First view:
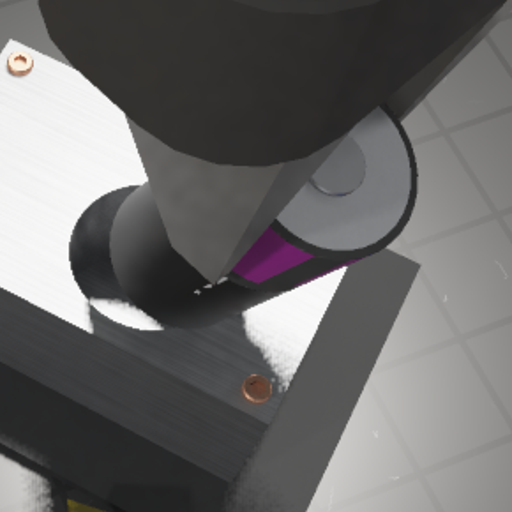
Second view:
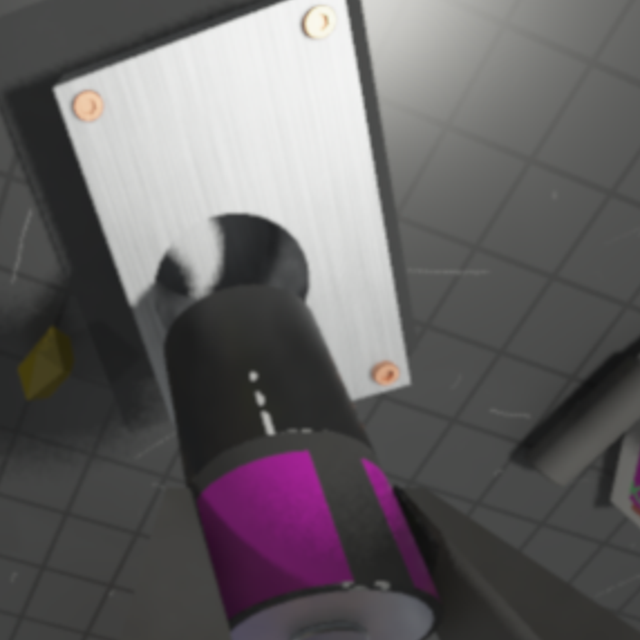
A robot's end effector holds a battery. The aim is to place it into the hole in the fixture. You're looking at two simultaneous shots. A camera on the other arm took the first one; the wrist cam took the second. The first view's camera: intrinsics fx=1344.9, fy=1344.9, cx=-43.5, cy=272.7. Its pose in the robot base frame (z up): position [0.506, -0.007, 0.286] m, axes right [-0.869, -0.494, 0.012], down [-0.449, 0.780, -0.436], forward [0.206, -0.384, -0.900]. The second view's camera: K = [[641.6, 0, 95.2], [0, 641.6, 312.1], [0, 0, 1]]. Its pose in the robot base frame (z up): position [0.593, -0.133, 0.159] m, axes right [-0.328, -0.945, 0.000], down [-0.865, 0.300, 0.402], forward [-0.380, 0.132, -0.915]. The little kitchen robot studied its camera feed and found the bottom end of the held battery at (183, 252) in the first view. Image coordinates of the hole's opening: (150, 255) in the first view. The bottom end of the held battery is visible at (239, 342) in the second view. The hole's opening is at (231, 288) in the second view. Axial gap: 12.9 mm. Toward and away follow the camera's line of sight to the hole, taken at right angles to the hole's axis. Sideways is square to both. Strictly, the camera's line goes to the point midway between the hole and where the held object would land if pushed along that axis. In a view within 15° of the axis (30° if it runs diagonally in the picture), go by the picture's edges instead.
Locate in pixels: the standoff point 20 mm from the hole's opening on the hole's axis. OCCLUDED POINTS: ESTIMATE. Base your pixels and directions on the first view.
(163, 212)
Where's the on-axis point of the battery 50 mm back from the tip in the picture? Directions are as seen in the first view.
(299, 183)
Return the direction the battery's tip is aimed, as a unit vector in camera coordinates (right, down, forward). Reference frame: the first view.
[-0.25, 0.23, 0.94]
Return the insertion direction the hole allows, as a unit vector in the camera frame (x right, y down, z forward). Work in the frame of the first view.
[-0.01, 0.44, 0.90]
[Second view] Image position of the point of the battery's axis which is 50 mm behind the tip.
(305, 564)
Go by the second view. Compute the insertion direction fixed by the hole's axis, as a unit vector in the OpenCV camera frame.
[0.00, -0.40, 0.92]
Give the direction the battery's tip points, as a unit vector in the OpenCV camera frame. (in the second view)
[-0.04, -0.67, 0.74]
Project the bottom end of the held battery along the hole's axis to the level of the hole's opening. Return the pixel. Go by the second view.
(227, 318)
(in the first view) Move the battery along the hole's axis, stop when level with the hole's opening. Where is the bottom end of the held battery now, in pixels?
(173, 278)
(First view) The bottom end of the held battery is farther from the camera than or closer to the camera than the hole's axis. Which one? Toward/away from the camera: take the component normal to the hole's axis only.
Closer
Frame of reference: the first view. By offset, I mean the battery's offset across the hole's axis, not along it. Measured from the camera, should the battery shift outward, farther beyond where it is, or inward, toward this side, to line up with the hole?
Outward
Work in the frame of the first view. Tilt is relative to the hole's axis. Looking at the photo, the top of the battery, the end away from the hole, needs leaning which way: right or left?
left
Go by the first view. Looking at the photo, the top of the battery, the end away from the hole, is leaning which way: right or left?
right
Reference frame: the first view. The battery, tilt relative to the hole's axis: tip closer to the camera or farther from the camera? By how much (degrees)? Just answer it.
Farther, 6.7°
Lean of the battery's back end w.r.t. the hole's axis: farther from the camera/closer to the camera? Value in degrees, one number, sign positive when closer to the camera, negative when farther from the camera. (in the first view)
6.7
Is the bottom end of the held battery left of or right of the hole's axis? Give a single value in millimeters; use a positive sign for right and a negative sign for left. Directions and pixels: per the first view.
6
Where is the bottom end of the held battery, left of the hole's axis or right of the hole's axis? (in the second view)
Left
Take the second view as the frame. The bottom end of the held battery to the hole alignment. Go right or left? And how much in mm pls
Right, 4 mm
